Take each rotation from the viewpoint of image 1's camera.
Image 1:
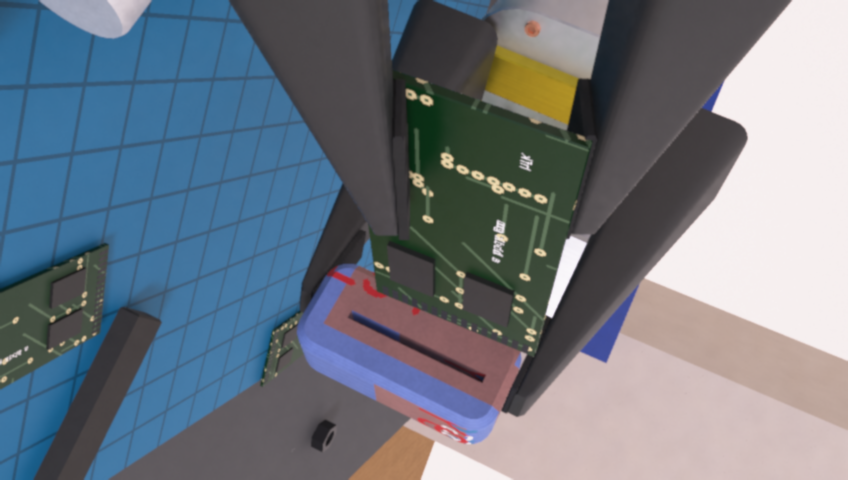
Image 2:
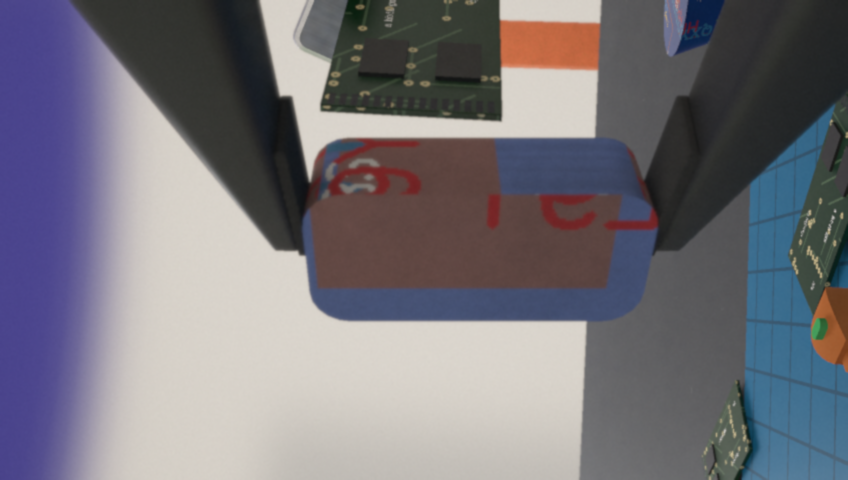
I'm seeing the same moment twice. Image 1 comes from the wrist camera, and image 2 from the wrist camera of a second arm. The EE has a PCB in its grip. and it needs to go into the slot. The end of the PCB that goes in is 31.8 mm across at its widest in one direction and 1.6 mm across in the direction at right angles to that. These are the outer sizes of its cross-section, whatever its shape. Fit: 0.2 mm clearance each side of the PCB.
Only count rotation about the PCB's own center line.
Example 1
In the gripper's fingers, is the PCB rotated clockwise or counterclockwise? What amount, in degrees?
Clockwise, 25°
